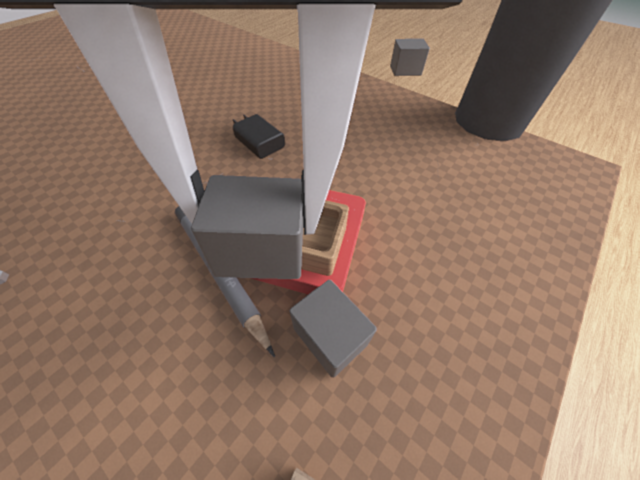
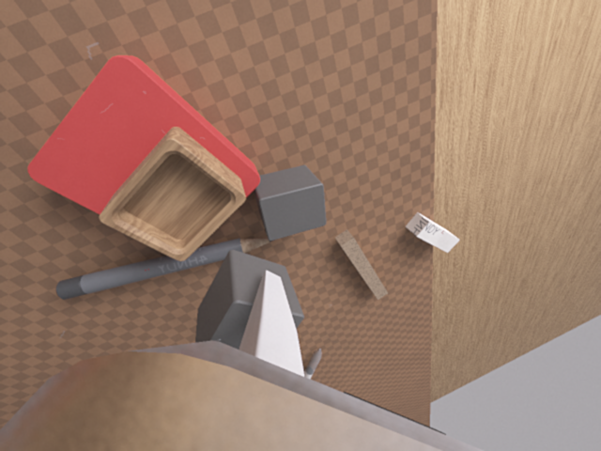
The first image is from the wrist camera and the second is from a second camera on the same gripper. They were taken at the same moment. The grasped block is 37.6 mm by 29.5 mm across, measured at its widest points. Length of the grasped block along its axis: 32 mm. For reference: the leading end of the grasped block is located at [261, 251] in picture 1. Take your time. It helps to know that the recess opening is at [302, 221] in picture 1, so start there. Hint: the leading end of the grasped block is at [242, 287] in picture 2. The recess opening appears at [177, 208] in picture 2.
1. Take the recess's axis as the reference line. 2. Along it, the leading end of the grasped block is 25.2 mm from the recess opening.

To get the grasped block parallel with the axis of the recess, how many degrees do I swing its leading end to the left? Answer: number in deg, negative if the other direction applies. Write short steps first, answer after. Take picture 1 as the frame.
Leading end at [261, 251]
30 mm back along its center line: [252, 205]
If it were straight, that would be at [247, 208]
The difference has a component of 5.1 px to the right
At about 2.71 px/mm, that's 5.1 / 2.71 = 1.9 mm
Its tail end leans asin(1.9 / 30) = 4° that way, so its leading end points to the left
Answer: -4

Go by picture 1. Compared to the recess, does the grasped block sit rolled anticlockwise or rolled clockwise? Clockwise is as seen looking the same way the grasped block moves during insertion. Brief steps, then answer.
Across its leading end, its midline runs from [221, 249] to [300, 252]
Matched to the recess, that would run from [225, 241] to [298, 261]
So it's rolled about 16° anticlockwise
Answer: Anticlockwise

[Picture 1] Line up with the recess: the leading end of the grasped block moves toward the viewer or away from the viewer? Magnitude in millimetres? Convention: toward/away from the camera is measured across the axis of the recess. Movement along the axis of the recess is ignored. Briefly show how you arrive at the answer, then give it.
Picture 1: leading end at [261, 251], recess at [302, 221]
Picture 2: leading end at [242, 287], recess at [177, 208]
Let g be the gap along the axis, d the offset away from picture 1's camera, and s the offset to the right in picture 1
s ≈ -23.8 mm
In picture 1 it looks -12.4 mm out along the axis: 0.63 g + 0.78 d + 0.09 s = -12.4
In picture 2 it looks 34.3 mm across the axis (right is positive): -1.0 d - 0.03 s = 34.3
Solving: g = 25.3 mm, d = -33.6 mm
Answer: 33.6 mm away

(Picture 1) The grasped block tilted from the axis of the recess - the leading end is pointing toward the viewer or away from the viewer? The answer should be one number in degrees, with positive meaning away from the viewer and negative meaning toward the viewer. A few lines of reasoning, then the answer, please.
If it were straight, the grasped block would be seen about 34° from end-on
It's seen about 36° from end-on
Its tail end leans 36 - 34 = 2° away from the viewer, so its leading end points toward the viewer
Answer: -2

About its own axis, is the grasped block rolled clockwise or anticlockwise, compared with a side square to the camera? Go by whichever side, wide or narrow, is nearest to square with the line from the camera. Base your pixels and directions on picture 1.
Clockwise

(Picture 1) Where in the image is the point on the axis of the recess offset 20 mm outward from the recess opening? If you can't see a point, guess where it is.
[300, 198]

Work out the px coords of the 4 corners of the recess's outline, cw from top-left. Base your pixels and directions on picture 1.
[280, 195], [340, 208], [327, 250], [260, 234]

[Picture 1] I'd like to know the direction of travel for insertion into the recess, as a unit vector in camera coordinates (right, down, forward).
[0.00, 0.57, 0.82]

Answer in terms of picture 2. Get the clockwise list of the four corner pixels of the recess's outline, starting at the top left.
[173, 151], [234, 198], [180, 253], [113, 218]

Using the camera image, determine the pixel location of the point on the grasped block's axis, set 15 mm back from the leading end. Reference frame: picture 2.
[245, 311]

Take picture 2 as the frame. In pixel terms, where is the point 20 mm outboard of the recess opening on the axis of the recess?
[172, 231]

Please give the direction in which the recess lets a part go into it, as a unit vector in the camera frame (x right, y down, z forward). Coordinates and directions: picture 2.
[-0.29, -0.53, 0.80]

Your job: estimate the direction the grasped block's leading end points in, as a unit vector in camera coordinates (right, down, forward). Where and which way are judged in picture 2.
[-0.28, -0.47, 0.84]

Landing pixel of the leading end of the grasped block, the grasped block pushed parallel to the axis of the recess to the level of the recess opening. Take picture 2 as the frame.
[237, 255]

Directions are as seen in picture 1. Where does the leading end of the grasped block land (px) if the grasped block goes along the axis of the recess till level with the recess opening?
[269, 275]

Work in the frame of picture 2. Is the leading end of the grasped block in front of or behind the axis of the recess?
Behind

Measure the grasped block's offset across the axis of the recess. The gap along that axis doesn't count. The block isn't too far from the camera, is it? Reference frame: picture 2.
Yes, it is.
